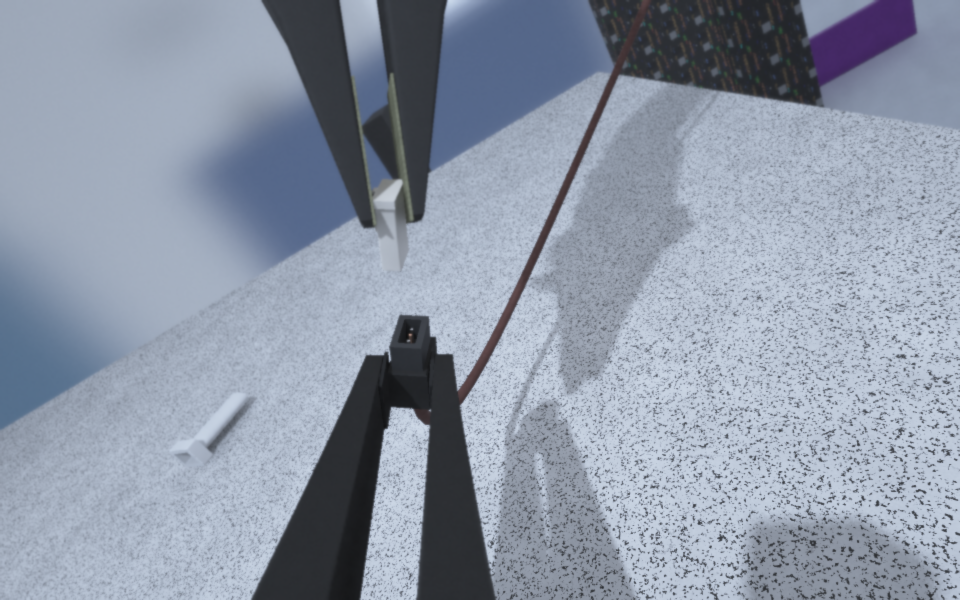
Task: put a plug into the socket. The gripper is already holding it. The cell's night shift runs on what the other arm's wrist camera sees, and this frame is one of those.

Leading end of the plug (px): (396, 260)
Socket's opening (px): (409, 331)
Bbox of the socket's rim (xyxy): [397, 318, 421, 343]
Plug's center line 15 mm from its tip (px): (390, 208)
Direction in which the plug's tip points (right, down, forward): [0.00, 0.80, 0.61]
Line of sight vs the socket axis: 50°
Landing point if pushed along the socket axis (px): (404, 331)

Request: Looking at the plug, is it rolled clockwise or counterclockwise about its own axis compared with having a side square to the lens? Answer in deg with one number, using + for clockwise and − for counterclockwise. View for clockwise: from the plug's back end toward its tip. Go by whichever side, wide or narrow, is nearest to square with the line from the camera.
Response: 15

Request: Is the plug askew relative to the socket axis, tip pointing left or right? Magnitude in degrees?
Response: 0°

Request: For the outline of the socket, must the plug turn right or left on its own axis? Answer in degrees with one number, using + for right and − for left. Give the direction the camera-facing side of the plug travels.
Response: 0

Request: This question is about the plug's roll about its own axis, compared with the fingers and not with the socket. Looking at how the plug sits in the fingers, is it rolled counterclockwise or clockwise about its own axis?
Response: Clockwise

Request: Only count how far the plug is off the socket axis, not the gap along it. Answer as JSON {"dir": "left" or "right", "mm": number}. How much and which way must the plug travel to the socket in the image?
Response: {"dir": "right", "mm": 2}

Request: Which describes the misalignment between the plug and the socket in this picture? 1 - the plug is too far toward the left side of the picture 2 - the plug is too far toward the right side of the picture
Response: 1
